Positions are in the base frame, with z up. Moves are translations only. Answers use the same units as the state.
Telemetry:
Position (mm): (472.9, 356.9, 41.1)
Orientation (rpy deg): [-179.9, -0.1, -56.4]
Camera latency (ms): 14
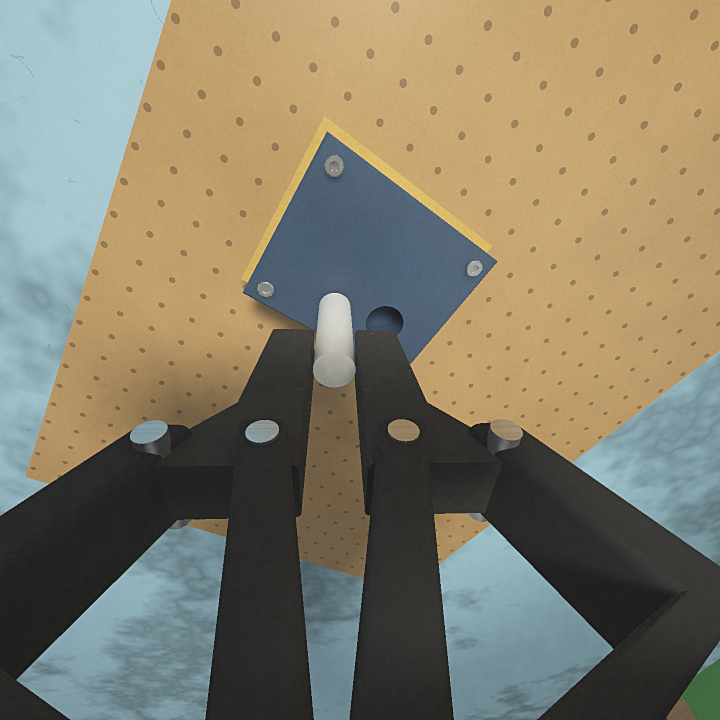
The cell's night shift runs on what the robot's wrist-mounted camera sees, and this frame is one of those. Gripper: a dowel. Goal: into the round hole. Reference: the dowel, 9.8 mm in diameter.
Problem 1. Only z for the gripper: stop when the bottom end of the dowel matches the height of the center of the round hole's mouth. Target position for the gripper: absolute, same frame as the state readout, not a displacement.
(472.9, 356.9, 39.5)

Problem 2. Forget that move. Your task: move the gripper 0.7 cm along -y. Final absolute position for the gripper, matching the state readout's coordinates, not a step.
(472.9, 349.9, 41.1)
